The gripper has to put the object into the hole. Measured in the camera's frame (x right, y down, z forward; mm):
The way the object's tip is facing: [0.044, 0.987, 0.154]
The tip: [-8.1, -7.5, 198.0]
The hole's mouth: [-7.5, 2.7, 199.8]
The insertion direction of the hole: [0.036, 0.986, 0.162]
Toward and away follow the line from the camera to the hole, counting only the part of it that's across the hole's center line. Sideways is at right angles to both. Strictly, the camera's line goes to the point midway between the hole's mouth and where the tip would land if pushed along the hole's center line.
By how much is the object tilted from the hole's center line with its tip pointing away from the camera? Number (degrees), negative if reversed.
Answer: -0.5

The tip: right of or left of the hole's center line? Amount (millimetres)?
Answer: Left, 0.2 mm

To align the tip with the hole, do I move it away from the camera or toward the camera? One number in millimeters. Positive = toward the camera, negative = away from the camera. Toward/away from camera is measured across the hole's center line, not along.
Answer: -0.1

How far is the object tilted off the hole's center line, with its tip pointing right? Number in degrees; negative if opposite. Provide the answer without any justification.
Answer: 0.4
